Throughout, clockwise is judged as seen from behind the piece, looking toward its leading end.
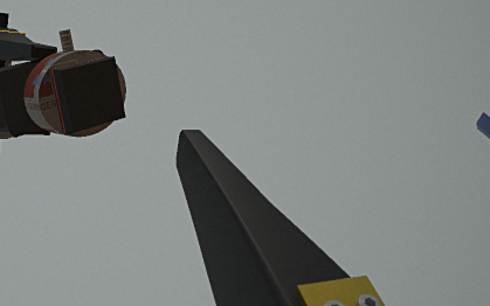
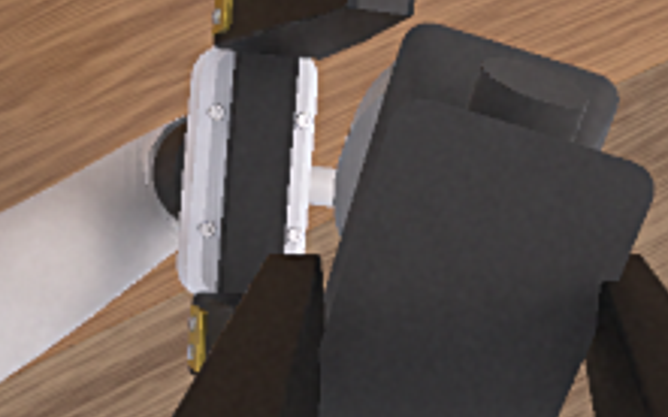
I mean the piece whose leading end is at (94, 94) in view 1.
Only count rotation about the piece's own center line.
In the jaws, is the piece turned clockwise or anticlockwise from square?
Clockwise

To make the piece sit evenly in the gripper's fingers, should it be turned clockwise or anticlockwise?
Anticlockwise
